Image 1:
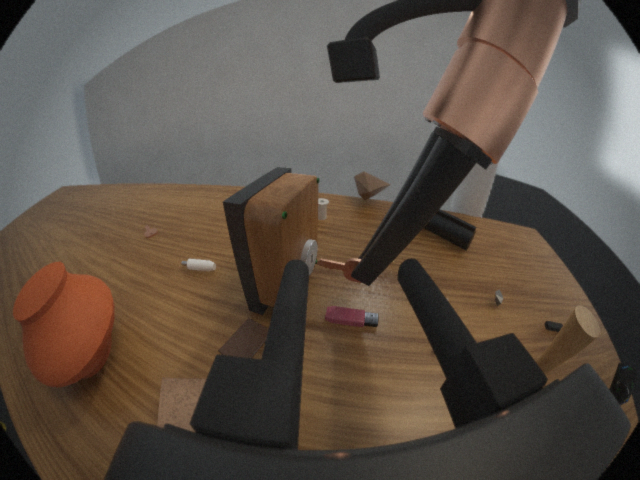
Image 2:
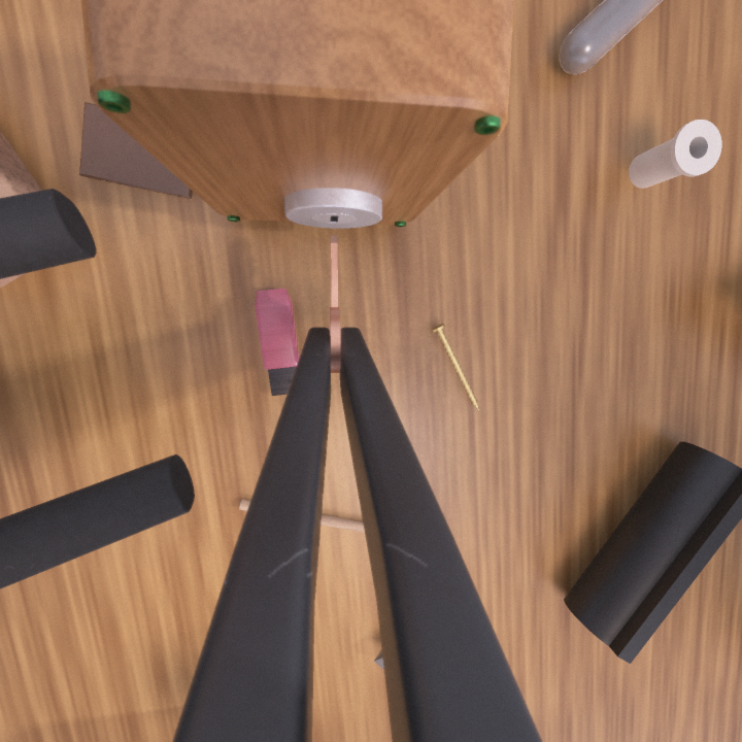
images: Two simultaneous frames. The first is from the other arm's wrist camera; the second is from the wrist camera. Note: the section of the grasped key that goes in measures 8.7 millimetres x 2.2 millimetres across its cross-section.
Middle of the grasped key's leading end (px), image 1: [317, 262]
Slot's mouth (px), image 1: [311, 258]
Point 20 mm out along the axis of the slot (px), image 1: [334, 263]
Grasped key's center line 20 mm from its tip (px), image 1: [340, 267]
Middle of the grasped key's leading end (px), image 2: [333, 236]
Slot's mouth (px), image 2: [334, 218]
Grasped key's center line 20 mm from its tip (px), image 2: [334, 296]
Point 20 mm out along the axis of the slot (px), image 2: [334, 280]
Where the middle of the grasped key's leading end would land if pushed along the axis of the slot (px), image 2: [333, 220]
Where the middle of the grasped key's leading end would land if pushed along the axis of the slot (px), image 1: [311, 261]
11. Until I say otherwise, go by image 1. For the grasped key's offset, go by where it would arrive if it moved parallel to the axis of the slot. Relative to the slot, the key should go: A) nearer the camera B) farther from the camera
A
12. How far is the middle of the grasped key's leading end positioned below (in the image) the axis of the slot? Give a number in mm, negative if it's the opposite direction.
2.2
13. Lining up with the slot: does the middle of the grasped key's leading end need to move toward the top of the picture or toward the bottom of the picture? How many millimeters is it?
Up, 2.2 mm
